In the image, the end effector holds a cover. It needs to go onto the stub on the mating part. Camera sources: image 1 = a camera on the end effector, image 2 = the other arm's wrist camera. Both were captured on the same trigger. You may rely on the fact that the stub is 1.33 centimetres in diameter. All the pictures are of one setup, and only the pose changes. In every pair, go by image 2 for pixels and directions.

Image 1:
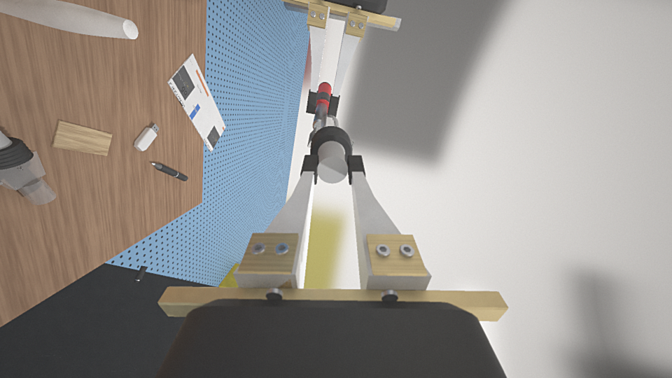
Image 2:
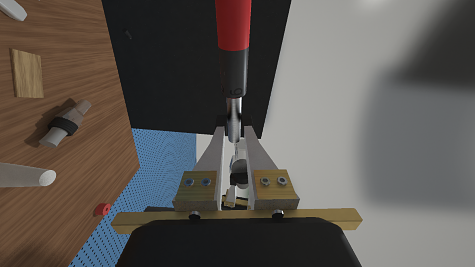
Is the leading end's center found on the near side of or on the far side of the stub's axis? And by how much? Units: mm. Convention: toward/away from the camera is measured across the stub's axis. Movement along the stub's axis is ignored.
5 mm to the near side
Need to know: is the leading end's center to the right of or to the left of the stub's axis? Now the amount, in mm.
9 mm right
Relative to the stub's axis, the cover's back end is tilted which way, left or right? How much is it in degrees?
2° right
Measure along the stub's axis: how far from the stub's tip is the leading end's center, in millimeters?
2 mm

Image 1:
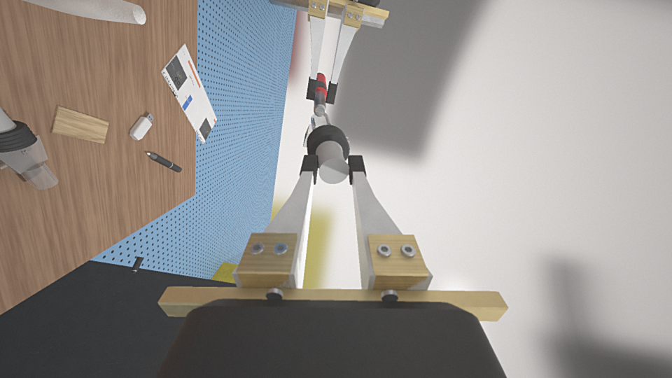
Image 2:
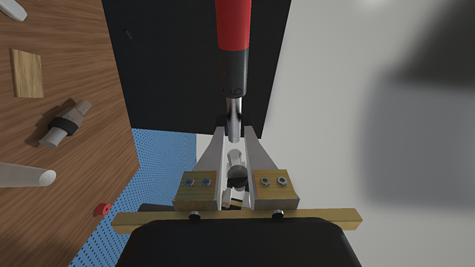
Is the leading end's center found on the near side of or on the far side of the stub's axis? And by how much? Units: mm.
0 mm
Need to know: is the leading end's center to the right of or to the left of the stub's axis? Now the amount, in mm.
0 mm
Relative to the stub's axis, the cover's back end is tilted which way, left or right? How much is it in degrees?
6° right
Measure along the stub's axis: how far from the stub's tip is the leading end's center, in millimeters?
28 mm

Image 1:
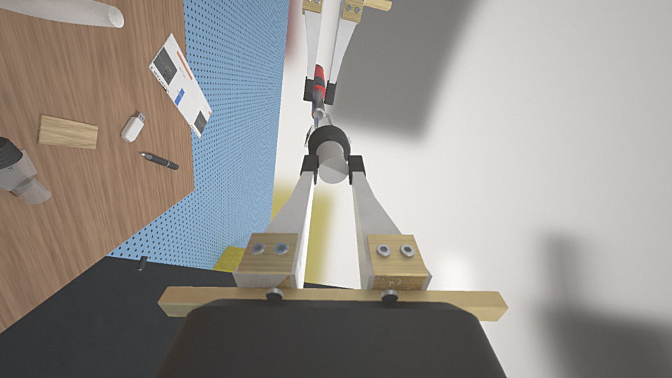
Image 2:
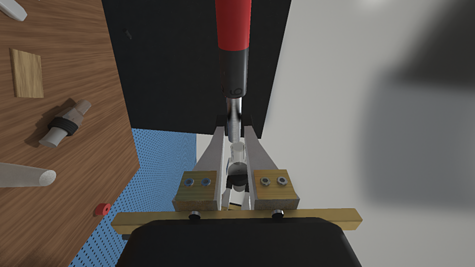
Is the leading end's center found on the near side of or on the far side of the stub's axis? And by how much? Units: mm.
0 mm
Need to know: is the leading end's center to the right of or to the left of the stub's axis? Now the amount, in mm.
5 mm right
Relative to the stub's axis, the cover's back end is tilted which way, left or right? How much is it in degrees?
2° right
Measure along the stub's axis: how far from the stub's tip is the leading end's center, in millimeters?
13 mm

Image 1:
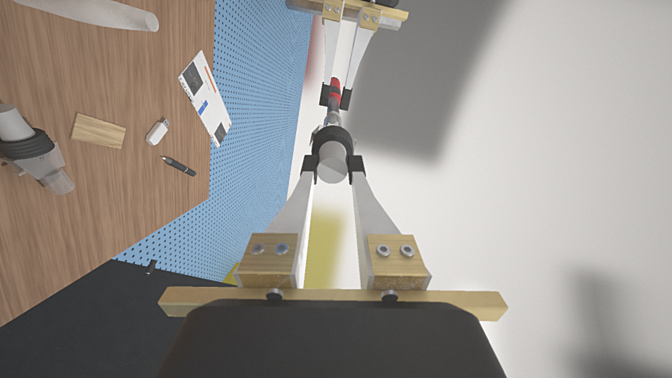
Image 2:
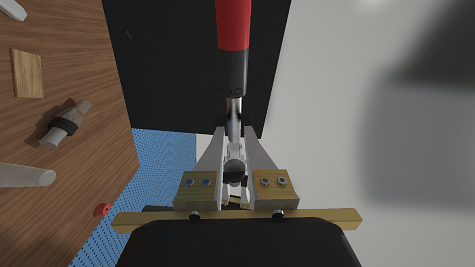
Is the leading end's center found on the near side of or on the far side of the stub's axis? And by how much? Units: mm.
0 mm
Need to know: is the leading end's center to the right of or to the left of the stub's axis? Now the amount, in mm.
0 mm
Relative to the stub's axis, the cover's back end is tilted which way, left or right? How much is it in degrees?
0°
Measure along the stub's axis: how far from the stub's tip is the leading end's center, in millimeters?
12 mm

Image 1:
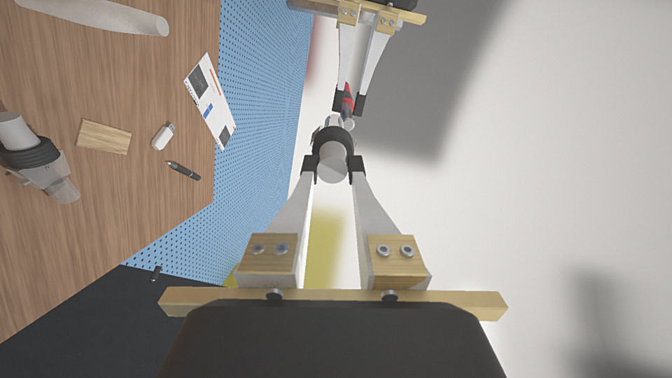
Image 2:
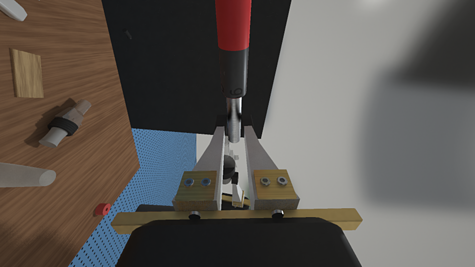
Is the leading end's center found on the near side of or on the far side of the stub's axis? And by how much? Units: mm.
1 mm to the far side
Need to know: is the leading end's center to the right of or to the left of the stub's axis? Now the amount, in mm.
13 mm left
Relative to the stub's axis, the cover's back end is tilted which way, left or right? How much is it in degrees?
1° left
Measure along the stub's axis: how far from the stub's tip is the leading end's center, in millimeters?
1 mm

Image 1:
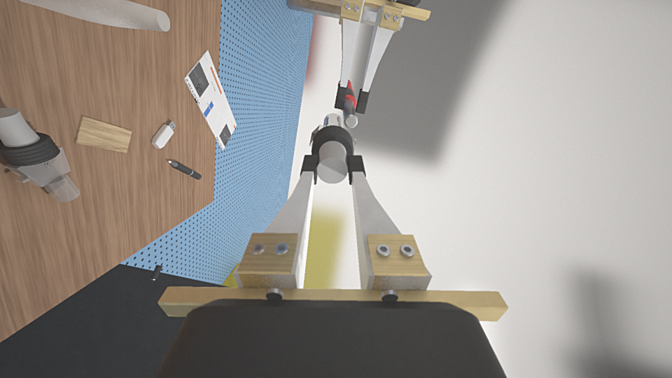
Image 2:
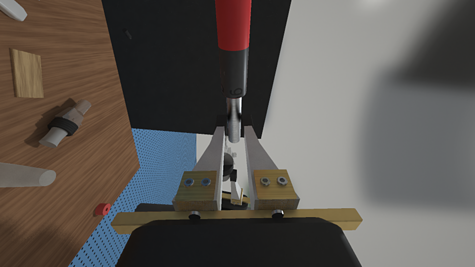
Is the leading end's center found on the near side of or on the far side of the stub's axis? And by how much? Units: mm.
5 mm to the far side
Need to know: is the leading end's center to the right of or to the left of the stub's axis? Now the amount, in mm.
16 mm left
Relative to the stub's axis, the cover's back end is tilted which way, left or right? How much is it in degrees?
0°
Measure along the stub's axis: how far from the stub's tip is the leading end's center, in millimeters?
0 mm
